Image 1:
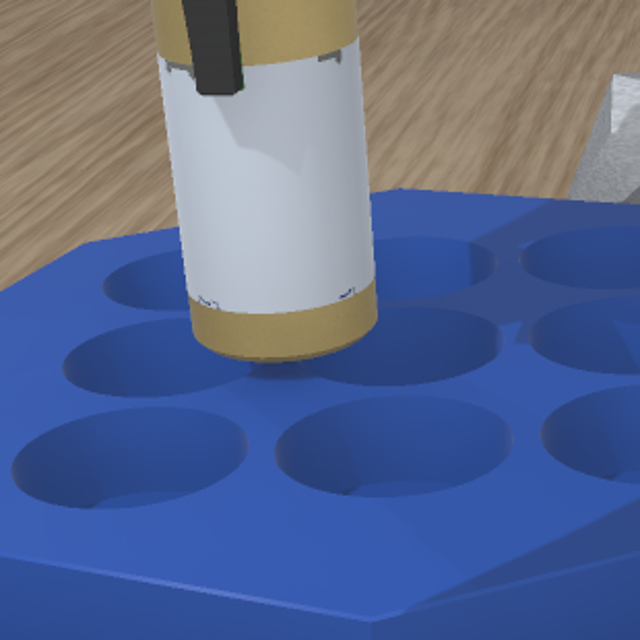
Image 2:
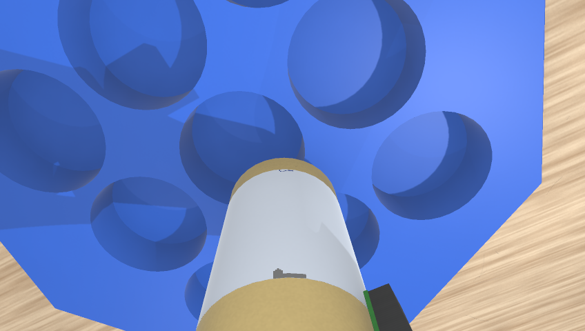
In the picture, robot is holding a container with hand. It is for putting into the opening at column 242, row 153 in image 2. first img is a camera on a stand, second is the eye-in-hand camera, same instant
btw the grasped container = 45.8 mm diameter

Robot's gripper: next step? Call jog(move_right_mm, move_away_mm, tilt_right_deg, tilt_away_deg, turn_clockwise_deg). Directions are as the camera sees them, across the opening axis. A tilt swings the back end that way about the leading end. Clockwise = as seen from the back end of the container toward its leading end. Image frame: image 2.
jog(-19.7, -19.6, 0, 0, 0)
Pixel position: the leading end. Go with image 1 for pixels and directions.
(286, 329)
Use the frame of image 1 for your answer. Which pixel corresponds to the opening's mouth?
(399, 344)
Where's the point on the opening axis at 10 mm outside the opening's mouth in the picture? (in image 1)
(396, 306)
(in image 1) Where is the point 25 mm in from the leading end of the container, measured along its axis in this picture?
(276, 231)
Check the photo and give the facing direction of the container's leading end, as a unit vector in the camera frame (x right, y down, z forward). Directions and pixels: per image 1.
[0.07, 0.86, 0.51]
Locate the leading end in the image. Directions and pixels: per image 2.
(283, 204)
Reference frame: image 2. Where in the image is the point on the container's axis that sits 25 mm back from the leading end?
(284, 239)
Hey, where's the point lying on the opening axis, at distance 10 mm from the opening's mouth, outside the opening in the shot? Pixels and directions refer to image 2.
(240, 163)
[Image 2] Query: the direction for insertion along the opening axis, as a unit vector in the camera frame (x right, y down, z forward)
[-0.03, -0.42, 0.91]
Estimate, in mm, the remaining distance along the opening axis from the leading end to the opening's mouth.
5.2 mm
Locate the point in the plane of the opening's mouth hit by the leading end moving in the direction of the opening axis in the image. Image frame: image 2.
(283, 198)
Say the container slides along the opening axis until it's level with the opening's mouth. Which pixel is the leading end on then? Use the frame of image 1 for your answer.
(287, 348)
